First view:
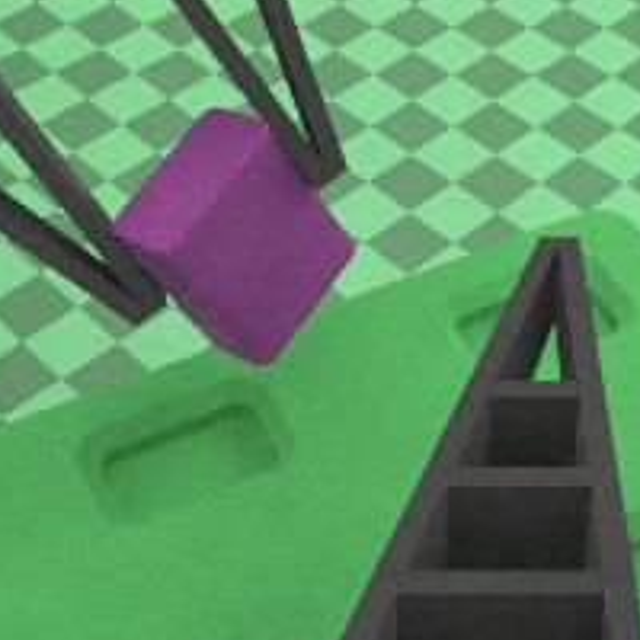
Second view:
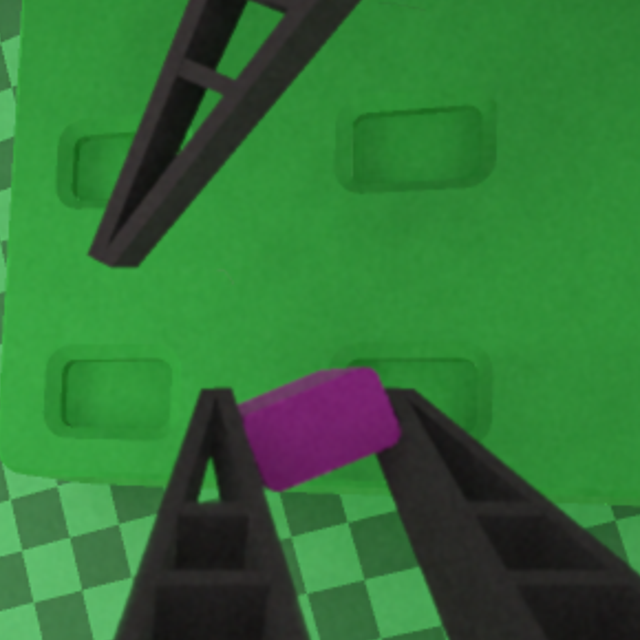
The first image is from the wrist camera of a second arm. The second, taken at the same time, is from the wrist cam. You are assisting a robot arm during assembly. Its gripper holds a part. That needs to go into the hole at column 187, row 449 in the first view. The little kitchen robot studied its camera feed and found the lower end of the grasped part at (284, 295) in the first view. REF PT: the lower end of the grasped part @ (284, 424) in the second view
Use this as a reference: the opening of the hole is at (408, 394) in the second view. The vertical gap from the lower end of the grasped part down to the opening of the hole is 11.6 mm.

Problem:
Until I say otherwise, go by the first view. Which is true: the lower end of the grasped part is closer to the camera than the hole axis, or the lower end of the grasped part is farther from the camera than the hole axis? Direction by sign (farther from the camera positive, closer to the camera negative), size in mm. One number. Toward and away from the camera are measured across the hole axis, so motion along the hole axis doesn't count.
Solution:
9.4
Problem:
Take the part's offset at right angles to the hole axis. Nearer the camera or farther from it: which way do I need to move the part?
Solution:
Nearer the camera.
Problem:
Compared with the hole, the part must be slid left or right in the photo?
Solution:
Left
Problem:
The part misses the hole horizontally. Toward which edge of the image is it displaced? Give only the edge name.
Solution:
right
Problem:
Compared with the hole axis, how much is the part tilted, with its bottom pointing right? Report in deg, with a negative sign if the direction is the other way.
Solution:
24
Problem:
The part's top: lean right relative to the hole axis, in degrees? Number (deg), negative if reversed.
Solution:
-24
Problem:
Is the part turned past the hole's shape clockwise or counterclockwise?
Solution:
counterclockwise
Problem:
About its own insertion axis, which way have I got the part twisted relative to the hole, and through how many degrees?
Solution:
Counterclockwise, through 24 degrees.
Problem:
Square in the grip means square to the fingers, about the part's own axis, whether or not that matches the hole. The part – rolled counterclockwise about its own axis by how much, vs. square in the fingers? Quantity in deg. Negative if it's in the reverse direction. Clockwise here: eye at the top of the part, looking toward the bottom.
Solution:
23
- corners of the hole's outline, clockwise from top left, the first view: (91, 444), (246, 386), (283, 453), (124, 517)
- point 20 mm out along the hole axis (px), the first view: (163, 323)
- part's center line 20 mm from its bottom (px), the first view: (190, 177)
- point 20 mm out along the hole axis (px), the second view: (393, 374)
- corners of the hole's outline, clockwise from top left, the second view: (343, 356), (477, 356), (476, 433), (340, 431)
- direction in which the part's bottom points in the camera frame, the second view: [0.00, -0.01, 1.00]
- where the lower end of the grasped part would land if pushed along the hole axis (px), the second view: (300, 432)
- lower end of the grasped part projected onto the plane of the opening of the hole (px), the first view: (291, 366)
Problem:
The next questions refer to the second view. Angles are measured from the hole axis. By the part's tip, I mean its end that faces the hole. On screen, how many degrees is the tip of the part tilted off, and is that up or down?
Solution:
8°, up
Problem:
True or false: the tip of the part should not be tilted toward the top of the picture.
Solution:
True
